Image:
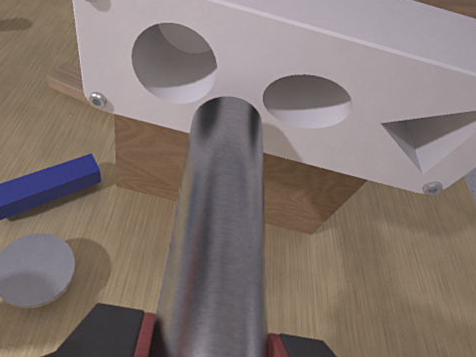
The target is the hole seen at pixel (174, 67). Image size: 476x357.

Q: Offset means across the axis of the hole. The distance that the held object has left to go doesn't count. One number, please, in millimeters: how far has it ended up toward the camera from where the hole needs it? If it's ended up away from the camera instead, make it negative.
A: -9.3 mm
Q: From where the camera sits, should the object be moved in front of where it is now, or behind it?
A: in front
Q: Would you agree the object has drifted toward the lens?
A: No
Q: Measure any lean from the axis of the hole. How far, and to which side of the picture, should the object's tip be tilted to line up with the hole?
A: 3° to the right
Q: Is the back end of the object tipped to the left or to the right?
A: right
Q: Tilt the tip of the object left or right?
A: Right
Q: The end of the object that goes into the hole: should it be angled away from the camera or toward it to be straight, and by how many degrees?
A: Toward the camera, 4°
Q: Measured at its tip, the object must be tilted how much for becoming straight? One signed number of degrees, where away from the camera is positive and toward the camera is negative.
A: -4°
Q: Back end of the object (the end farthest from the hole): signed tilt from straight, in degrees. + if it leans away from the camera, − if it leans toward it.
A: -4°
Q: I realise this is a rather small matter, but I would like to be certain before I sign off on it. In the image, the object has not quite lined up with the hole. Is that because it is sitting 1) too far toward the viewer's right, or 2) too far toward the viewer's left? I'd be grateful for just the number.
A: 1
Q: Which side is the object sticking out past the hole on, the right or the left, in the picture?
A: right
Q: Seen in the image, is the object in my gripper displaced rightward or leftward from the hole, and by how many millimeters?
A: Rightward, 20.6 mm
